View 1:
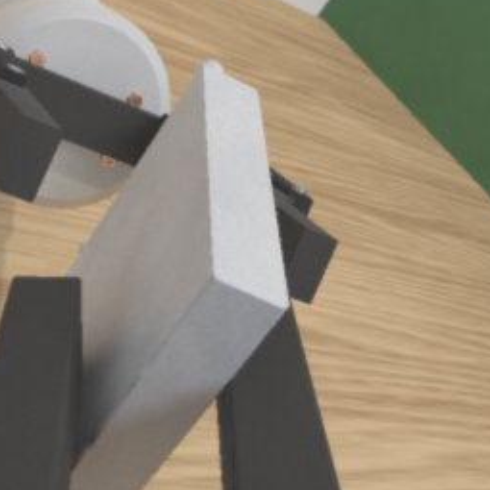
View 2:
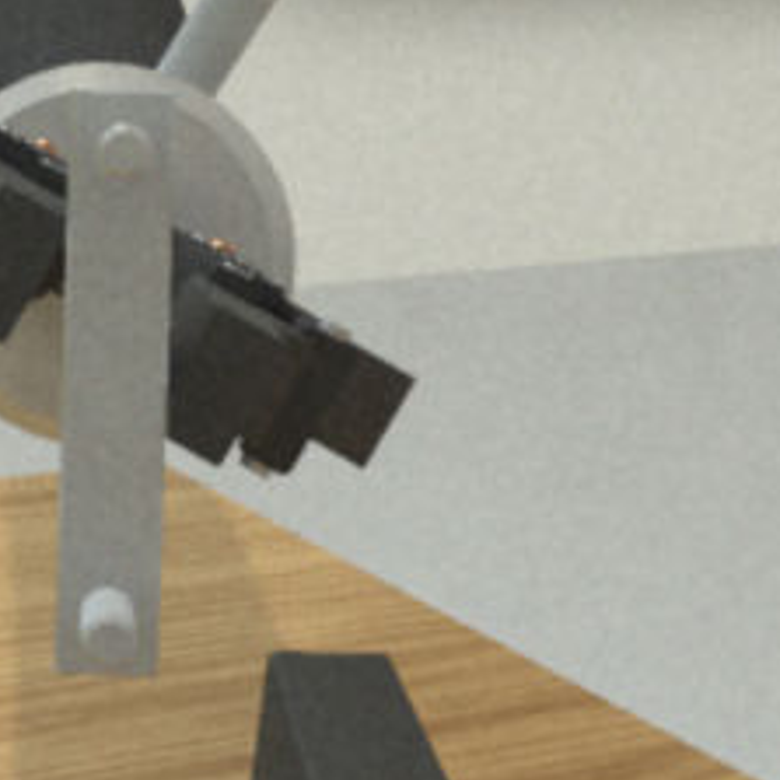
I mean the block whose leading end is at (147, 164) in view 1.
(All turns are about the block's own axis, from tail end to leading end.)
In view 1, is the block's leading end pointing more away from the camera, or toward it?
Away
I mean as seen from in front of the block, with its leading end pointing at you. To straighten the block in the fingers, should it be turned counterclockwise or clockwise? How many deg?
Clockwise, 28°
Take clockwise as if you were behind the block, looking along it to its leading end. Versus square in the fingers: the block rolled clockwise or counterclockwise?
Clockwise
